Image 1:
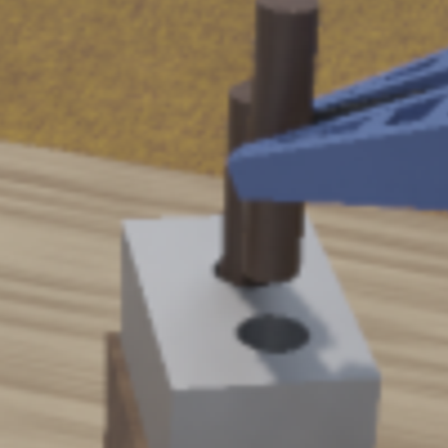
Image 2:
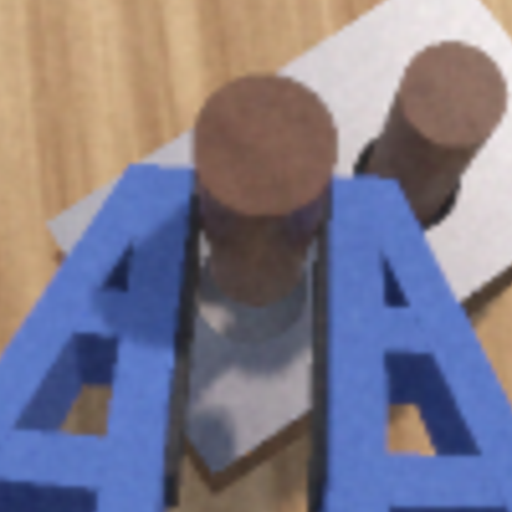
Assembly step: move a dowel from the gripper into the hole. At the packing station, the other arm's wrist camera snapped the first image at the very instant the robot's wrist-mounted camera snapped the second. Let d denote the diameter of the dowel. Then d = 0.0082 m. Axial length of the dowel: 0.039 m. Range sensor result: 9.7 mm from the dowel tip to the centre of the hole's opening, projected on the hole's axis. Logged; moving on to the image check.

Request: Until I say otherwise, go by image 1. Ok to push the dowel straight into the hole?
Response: Yes. It's lined up and straight, so slide it straight in.
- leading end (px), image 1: (271, 269)
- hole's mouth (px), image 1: (272, 333)
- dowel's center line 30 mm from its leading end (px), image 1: (284, 64)
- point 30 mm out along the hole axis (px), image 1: (285, 136)
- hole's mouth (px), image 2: (251, 287)
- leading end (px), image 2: (256, 259)
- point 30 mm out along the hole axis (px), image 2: (253, 226)
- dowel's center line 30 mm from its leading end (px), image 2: (262, 180)
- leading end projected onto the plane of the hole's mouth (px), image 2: (255, 276)
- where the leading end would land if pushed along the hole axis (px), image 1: (267, 330)
